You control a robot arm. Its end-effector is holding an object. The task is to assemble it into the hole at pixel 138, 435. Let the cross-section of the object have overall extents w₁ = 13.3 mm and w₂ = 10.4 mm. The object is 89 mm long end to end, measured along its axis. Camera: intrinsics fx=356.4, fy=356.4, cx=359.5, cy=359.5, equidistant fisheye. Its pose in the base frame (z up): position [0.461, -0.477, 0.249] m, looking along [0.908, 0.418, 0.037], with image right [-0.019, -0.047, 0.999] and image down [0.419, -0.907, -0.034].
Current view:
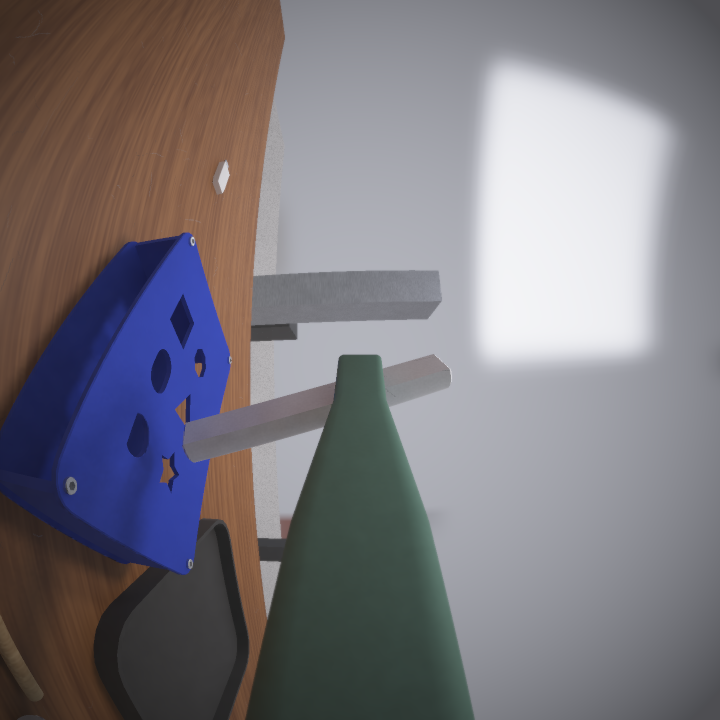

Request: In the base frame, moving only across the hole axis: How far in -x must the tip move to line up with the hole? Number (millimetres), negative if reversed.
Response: 8.5

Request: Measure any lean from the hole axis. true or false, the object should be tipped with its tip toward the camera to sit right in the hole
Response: false

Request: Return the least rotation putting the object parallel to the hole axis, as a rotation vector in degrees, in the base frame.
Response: [16, -5, 0]

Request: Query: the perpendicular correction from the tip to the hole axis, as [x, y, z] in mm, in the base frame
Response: [-8.5, -0.1, 0.0]

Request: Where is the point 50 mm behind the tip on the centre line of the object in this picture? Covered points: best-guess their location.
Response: (336, 401)

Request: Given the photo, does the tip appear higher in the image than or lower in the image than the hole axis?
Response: lower

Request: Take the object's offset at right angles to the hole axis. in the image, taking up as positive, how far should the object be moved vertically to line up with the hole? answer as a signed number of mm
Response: +1.6 mm

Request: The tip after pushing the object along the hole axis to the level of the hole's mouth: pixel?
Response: (151, 441)

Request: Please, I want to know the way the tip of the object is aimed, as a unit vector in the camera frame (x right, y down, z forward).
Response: [-0.94, 0.26, -0.23]

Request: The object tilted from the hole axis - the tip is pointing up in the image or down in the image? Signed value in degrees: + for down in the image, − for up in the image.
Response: 15.1

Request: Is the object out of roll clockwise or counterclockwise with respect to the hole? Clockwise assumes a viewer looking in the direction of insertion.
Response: clockwise

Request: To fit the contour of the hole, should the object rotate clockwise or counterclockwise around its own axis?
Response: counterclockwise

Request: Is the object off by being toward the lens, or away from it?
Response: Away from the lens, 8.4 mm.

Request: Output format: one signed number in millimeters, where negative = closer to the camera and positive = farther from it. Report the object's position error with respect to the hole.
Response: 8.4
